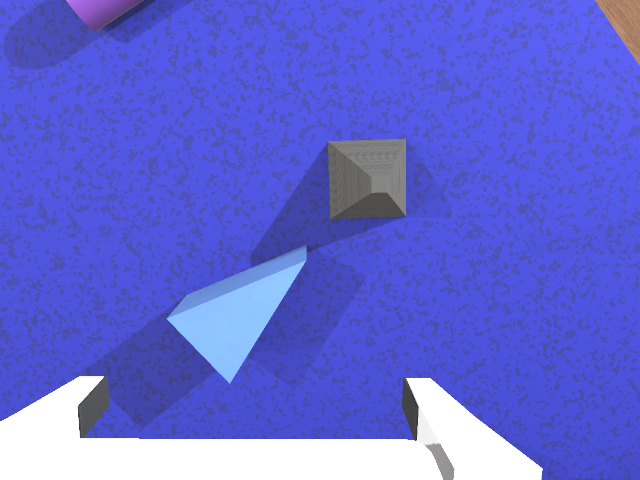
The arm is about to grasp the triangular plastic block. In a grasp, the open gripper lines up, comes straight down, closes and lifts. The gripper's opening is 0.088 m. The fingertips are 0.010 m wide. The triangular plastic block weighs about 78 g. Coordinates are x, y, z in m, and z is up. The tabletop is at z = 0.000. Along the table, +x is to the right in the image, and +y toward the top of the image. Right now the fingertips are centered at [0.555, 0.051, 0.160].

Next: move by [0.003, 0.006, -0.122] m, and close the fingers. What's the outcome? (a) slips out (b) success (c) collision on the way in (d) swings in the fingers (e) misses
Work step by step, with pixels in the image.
Open fingertips: [204, 272] and [365, 274]
Their height above the table: 0.039 m
Way in: clear.
The fingers overlap it by 0.006 m from their tips.
Width at the pads: 0.027 m
Once gripped, the pads press on it about 20° from head-on.
Weight: about 78 g
Center of mass: [239, 308], 0.035 m horizontally from the middle of where it's gripped
The pads can hold that.
Answer: b
